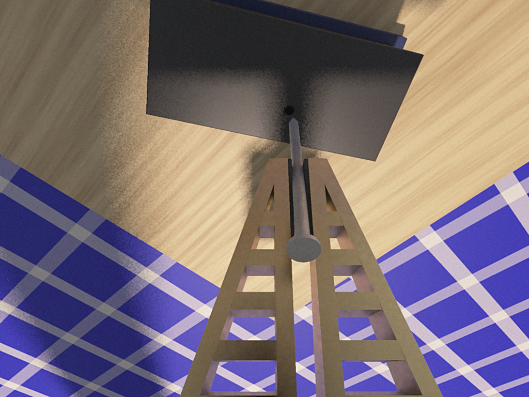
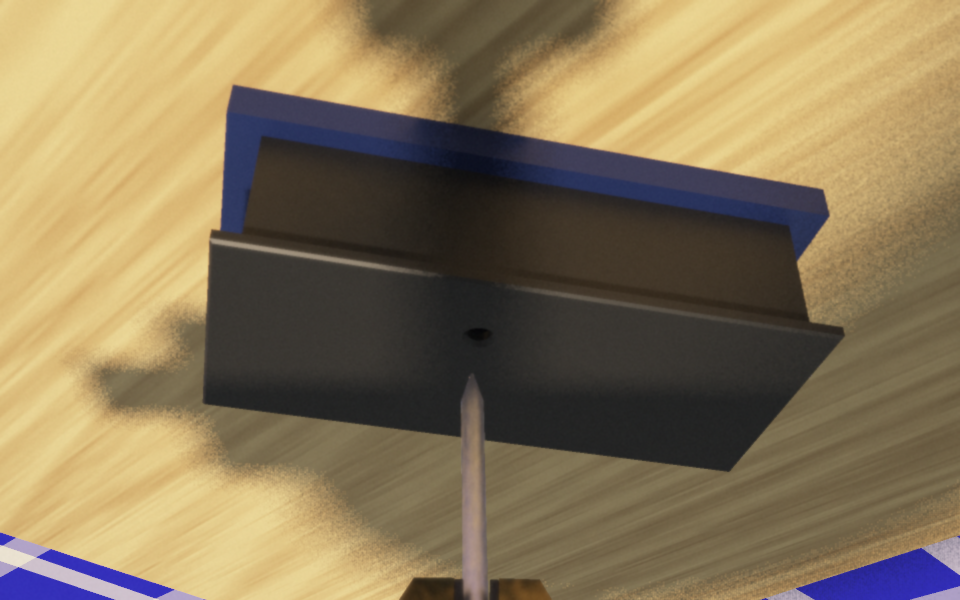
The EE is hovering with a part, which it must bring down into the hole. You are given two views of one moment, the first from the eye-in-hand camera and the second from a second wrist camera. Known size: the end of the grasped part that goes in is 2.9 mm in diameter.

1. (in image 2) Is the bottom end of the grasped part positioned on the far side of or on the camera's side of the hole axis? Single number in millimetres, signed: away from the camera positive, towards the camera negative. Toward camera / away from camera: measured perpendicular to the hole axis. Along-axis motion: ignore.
0.0
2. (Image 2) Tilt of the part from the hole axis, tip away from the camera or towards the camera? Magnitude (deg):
Away, 1°
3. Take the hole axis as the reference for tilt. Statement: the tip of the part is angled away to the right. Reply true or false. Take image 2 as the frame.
false
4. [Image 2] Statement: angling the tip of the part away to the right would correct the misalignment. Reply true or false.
true
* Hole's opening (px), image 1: (289, 111)
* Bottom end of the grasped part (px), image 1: (293, 118)
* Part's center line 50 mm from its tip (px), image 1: (300, 213)
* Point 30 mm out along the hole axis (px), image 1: (296, 152)
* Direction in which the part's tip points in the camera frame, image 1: [0.03, -0.58, 0.81]
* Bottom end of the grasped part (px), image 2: (471, 374)
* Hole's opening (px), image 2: (478, 337)
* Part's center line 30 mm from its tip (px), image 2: (475, 593)
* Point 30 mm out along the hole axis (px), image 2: (474, 546)
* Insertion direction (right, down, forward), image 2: [0.02, -0.79, 0.61]
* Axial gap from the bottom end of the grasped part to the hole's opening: 5.8 mm
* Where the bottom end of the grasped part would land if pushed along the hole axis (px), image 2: (472, 337)
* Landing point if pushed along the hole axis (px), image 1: (292, 111)
